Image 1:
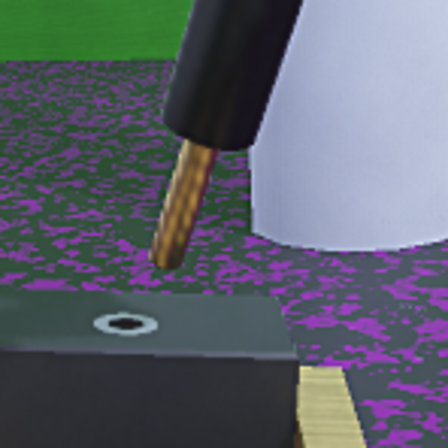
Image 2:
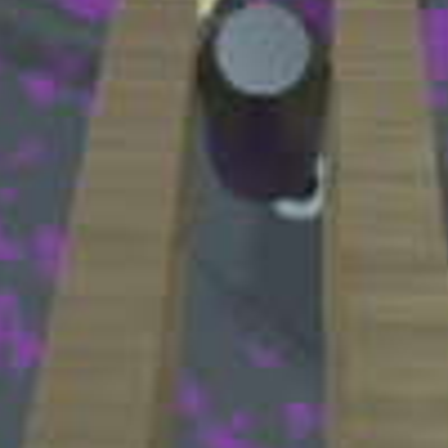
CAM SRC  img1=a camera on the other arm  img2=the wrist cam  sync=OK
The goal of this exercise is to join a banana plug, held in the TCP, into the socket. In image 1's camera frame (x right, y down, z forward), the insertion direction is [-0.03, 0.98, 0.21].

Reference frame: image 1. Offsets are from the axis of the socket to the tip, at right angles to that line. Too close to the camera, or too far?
Too far.
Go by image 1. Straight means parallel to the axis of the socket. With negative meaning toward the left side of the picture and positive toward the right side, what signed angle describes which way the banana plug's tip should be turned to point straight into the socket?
+13.0°
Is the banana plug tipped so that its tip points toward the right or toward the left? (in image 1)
Its tip points toward the left.
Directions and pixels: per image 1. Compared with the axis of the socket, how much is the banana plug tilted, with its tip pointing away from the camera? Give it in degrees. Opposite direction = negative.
17.4
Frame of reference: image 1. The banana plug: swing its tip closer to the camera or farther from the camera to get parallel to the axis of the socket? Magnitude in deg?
17.4° closer
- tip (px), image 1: [164, 263]
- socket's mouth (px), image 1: [125, 324]
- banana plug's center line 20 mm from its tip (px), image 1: [213, 109]
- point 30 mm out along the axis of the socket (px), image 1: [133, 60]
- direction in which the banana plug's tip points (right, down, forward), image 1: [-0.25, 0.84, 0.48]
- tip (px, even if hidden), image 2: [264, 178]
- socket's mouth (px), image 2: [299, 183]
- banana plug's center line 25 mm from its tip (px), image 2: [264, 132]
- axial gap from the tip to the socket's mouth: 7.2 mm
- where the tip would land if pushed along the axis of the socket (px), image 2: [265, 164]
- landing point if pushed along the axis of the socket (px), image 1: [161, 323]
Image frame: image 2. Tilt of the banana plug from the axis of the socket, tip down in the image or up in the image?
down
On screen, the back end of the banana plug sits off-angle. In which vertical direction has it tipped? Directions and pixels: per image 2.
Up
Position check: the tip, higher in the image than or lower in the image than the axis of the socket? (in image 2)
higher
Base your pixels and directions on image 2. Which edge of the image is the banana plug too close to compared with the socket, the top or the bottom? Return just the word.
top
